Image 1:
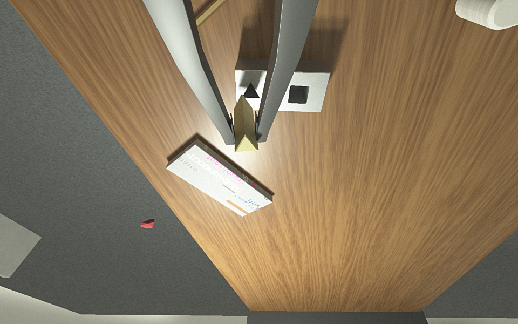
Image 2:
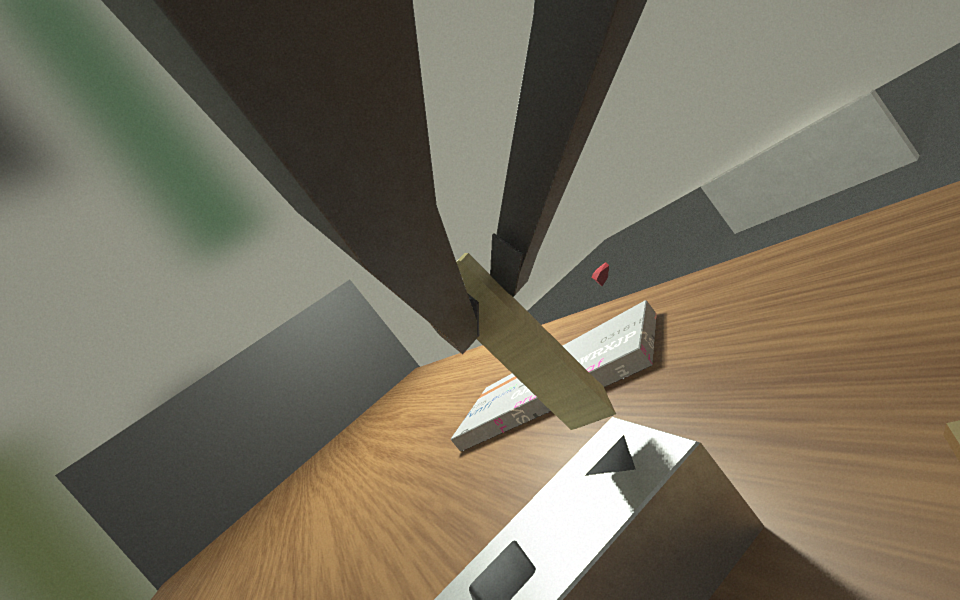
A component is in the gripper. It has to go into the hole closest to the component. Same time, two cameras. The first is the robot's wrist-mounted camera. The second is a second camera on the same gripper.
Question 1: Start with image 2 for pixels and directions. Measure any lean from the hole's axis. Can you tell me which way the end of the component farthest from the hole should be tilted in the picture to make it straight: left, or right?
Right
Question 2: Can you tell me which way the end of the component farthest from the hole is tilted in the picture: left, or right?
Left
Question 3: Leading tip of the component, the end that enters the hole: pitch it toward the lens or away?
Toward the lens
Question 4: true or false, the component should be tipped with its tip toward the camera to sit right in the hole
true
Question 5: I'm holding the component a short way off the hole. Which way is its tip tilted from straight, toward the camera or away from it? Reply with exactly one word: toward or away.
away
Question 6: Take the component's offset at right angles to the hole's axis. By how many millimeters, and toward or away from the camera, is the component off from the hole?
7.0 mm away from the camera.
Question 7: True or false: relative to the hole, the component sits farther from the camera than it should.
True
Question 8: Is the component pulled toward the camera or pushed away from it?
pushed
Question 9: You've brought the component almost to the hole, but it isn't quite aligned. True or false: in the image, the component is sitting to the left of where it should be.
False
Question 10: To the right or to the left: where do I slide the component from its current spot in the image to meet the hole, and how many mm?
To the left, 5.5 mm
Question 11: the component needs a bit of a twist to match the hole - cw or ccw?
cw
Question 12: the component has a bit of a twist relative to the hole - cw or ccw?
ccw
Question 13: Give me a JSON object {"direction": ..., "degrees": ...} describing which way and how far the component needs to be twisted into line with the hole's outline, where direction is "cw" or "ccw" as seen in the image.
{"direction": "cw", "degrees": 3}
